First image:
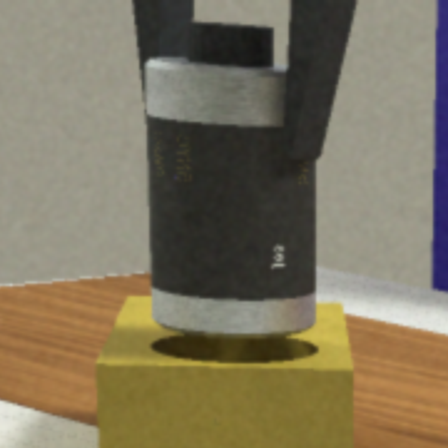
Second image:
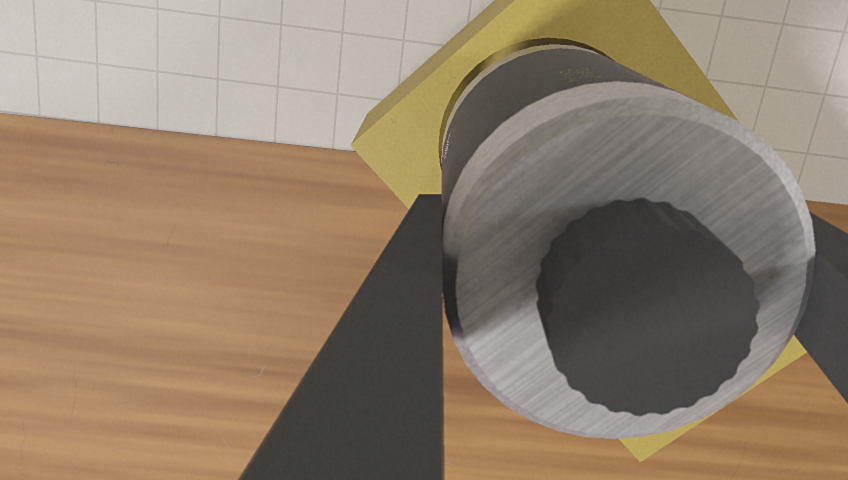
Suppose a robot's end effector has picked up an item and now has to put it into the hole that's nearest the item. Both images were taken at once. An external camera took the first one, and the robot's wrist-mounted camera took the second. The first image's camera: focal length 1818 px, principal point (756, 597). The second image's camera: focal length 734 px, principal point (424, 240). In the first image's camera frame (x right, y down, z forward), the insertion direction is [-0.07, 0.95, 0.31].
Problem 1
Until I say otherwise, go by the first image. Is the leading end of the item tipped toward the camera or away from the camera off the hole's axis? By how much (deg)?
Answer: 0 degrees
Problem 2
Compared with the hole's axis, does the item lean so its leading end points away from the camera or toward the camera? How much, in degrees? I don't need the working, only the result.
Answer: 0 degrees
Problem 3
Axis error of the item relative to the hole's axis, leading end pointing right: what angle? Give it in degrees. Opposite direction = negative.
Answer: 0
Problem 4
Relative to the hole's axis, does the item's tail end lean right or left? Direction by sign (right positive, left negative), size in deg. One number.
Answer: 0
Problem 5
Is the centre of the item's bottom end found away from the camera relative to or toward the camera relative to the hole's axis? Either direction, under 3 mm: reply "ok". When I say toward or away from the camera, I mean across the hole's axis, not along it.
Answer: ok
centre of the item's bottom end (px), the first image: (235, 324)
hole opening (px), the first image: (235, 347)
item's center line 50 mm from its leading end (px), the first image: (233, 172)
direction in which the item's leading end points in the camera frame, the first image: [-0.08, 0.95, 0.31]
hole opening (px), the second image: (543, 146)
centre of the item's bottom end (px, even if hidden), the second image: (548, 153)
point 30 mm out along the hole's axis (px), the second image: (562, 176)
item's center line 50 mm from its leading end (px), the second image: (585, 214)
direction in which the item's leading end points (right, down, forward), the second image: [0.02, -0.34, 0.94]
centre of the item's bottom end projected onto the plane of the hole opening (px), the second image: (543, 146)
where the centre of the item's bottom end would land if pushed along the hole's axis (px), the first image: (235, 347)
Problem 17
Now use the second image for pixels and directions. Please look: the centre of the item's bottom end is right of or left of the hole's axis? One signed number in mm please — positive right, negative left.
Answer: 0.0
